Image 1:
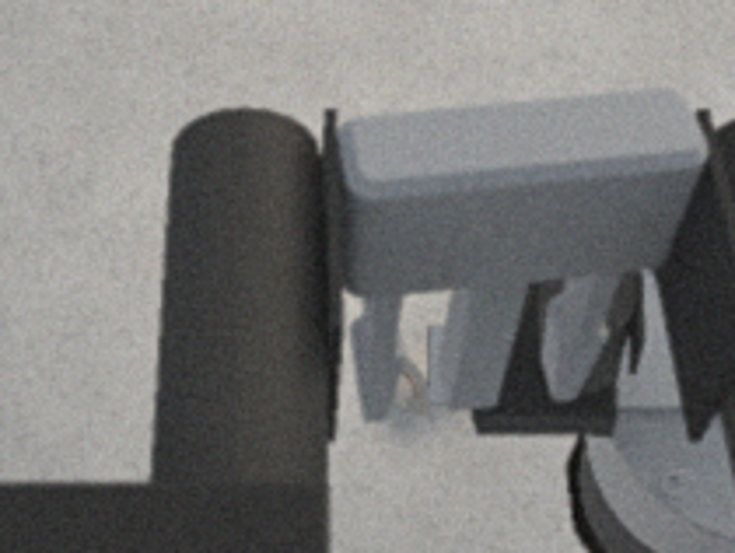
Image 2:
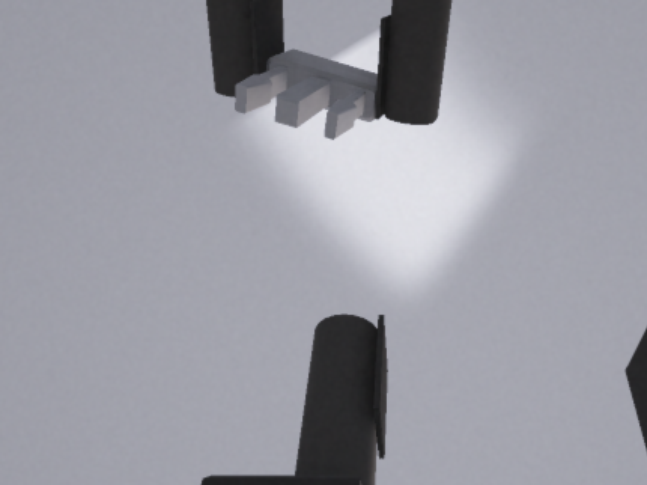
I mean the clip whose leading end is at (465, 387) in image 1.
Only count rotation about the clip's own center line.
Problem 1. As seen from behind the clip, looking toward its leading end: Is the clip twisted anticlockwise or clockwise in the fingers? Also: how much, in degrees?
7° anticlockwise
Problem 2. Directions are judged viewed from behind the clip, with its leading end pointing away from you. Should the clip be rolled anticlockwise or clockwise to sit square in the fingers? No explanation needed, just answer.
Clockwise
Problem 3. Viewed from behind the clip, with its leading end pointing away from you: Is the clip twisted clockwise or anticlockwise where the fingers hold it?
Anticlockwise
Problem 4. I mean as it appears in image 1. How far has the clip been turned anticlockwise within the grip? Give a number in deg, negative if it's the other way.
7
